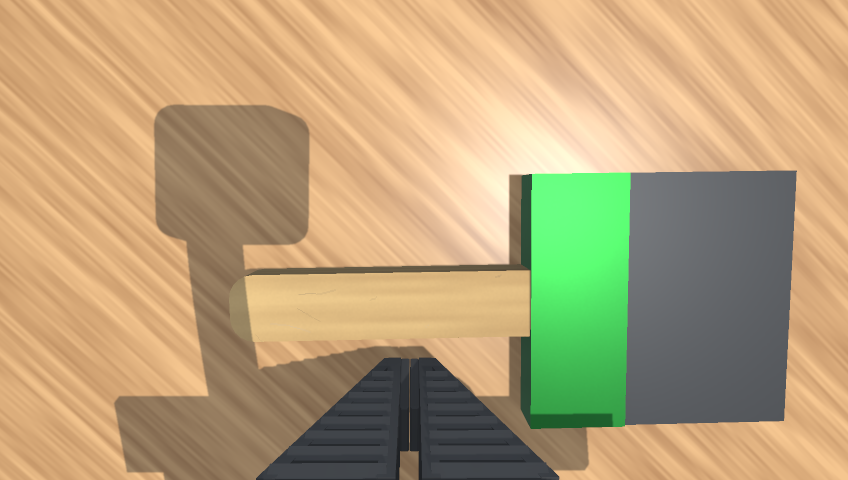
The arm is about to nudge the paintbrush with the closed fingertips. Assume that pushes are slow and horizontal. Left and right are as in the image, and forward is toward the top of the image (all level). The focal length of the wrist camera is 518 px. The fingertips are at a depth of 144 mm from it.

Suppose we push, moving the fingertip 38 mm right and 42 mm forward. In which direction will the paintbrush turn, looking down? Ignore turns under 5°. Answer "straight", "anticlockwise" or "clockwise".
clockwise
